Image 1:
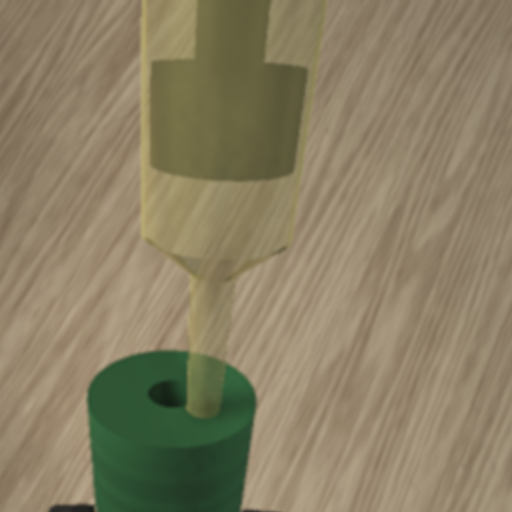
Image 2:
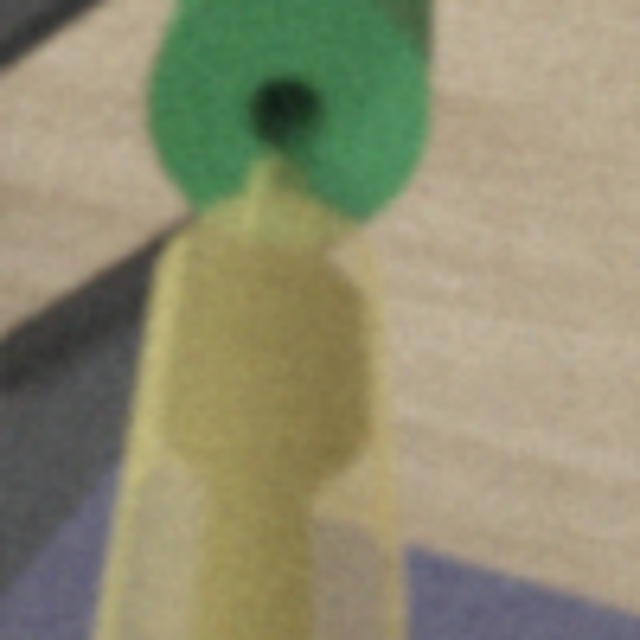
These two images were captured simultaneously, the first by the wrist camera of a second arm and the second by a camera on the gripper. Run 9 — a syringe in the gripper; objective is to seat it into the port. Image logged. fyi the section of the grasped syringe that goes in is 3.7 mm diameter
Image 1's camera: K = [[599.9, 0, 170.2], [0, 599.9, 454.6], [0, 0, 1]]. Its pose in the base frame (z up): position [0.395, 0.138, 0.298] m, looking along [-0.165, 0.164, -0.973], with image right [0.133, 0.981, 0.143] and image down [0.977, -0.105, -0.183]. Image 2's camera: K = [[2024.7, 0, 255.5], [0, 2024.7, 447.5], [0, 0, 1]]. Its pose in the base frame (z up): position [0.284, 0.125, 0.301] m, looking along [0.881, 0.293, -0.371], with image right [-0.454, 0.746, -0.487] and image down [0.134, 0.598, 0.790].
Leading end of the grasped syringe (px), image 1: [203, 409]
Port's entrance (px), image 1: [171, 393]
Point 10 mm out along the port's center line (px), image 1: [175, 295]
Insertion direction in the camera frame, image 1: [-0.03, 0.76, 0.65]
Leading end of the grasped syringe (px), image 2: [278, 179]
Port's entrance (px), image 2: [286, 114]
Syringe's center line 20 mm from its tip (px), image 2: [269, 337]
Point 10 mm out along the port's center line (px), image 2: [271, 189]
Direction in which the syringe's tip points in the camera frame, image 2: [0.03, -0.50, 0.87]
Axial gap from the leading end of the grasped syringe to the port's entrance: 0.2 mm
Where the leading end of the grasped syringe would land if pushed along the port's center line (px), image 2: [278, 178]
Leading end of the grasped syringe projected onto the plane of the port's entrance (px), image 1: [203, 411]
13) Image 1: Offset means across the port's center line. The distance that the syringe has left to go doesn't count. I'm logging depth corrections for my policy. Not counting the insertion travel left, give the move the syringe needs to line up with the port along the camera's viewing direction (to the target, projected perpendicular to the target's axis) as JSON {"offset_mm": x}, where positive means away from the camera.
{"offset_mm": 2.5}
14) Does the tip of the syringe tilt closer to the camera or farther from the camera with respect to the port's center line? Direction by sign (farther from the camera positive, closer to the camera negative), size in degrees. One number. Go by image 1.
-4
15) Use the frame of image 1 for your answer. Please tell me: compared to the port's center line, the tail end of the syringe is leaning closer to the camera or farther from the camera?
Farther
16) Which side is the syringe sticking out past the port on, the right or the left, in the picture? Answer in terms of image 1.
right
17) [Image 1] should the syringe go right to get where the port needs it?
no
